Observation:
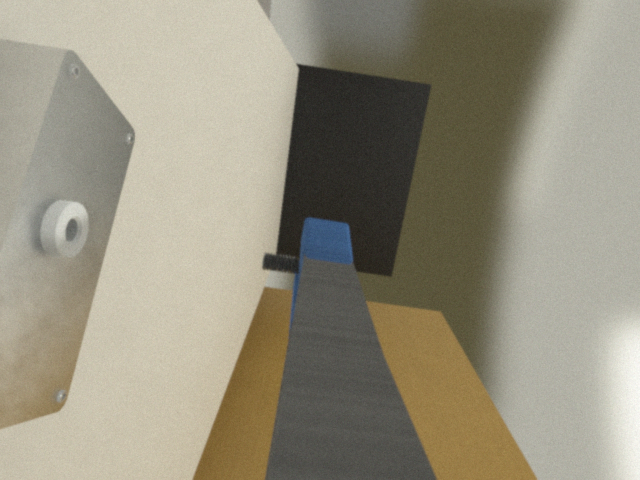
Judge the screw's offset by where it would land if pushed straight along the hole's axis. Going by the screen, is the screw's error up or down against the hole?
The error is down on the screen.
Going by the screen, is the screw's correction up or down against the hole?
The correction is up on the screen.
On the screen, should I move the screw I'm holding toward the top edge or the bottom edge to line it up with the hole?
top
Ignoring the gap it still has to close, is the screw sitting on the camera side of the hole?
No
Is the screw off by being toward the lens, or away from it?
Away from the lens, 2 mm.
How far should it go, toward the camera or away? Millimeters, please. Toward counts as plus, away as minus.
+2 mm
